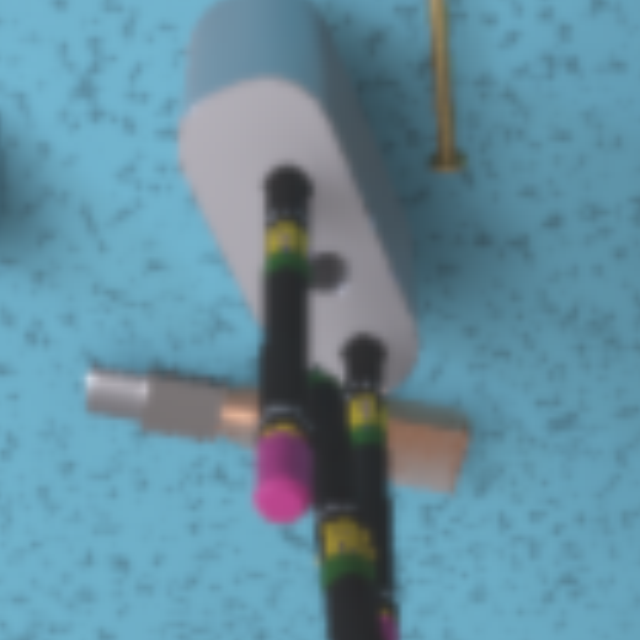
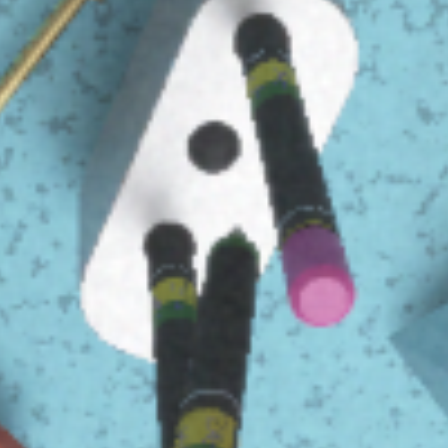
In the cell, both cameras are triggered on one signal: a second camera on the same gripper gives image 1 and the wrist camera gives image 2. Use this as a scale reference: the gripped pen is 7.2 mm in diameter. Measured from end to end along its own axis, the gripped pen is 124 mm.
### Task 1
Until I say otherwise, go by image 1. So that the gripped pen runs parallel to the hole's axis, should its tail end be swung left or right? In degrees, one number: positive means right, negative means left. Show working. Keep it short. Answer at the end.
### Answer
Leading end at [317, 365]
50 mm back along its center line: [339, 522]
If it were straight, that would be at [318, 559]
The difference has a component of 21.9 px right
At about 7.31 px/mm, that's 21.9 / 7.31 = 3.0 mm
Its tail end leans asin(3.0 / 50) = 3° that way, so its leading end points left
Answer: -3

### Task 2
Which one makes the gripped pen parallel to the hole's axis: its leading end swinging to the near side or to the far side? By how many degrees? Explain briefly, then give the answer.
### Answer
If it were straight, the gripped pen would be seen about 32° from end-on
It's seen about 25° from end-on
Its tail end leans 32 - 25 = 7° to the near side, so its leading end points to the far side
Answer: 7° to the near side
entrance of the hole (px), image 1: [327, 274]
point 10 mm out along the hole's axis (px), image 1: [327, 304]
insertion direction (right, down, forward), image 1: [-0.03, -0.69, 0.72]
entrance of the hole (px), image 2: [214, 147]
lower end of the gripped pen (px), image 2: [238, 226]
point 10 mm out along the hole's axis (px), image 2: [218, 172]
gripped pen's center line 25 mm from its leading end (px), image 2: [226, 311]
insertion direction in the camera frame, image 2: [-0.04, -0.57, 0.82]
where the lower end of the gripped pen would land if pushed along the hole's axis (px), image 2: [226, 152]
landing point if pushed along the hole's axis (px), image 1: [316, 278]
